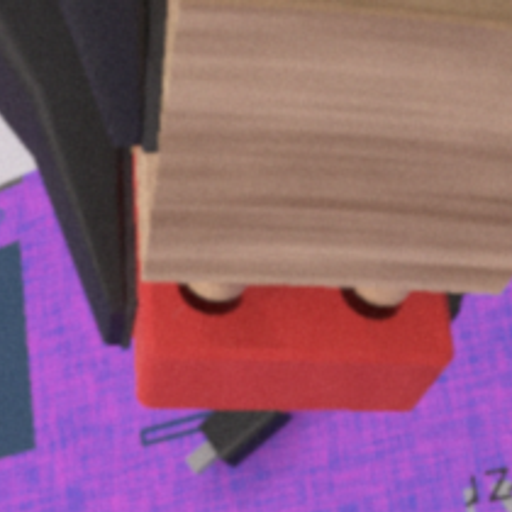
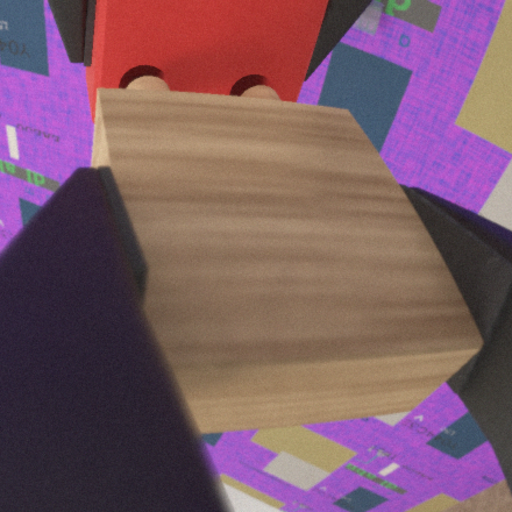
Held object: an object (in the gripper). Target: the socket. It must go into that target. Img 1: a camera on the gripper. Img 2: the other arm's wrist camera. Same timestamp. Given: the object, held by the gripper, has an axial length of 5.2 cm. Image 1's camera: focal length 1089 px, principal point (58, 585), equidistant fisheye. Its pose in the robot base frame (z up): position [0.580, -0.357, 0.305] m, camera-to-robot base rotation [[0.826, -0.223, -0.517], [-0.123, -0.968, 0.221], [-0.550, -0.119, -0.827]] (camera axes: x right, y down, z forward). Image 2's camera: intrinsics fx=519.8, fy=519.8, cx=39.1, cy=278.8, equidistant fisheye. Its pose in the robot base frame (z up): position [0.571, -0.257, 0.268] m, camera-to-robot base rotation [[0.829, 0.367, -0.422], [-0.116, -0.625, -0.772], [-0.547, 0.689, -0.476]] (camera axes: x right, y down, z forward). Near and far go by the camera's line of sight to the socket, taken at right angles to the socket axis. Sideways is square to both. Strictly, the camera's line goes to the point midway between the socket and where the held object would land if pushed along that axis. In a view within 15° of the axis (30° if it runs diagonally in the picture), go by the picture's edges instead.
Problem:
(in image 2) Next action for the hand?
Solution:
It's lined up and straight, so guide it straight in.
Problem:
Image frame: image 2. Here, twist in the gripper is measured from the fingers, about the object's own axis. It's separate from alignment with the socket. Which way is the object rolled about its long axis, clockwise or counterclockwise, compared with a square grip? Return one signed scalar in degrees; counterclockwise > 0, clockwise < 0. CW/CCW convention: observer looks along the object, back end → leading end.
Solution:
0.0
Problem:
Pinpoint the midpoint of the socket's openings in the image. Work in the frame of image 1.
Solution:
(294, 286)
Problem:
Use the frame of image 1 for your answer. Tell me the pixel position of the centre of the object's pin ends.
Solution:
(299, 275)
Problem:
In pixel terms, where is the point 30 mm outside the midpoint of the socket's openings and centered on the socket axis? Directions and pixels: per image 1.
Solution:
(355, 134)
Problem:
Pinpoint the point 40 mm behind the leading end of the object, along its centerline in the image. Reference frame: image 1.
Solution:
(390, 47)
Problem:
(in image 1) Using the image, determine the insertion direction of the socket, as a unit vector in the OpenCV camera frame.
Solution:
[0.00, 0.22, 0.98]
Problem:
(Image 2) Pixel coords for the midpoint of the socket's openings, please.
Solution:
(199, 90)
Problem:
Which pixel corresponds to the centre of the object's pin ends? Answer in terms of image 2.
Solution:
(203, 97)
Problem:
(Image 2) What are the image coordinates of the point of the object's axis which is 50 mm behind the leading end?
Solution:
(307, 378)
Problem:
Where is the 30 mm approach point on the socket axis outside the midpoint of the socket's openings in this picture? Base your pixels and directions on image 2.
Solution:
(252, 216)
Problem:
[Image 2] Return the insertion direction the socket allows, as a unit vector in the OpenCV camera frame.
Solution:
[0.00, -0.78, 0.63]
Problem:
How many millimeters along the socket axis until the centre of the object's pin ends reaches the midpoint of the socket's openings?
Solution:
3 mm
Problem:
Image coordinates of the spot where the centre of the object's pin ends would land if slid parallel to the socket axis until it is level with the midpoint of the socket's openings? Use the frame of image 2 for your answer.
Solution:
(200, 89)
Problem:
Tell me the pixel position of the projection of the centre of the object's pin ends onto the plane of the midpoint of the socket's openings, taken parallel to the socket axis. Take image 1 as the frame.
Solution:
(294, 285)
